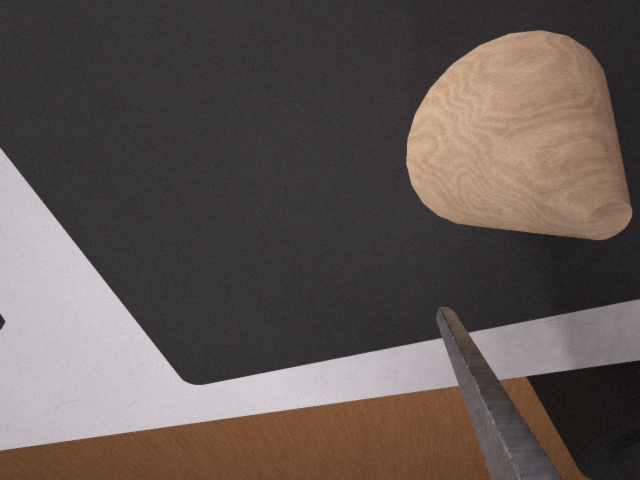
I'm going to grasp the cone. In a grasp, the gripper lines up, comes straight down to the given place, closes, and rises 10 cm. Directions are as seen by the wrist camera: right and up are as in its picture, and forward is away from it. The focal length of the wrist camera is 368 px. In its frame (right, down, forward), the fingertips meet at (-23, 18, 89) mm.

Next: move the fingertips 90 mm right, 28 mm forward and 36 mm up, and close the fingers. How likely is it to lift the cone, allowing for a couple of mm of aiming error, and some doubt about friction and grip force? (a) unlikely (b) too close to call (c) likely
b
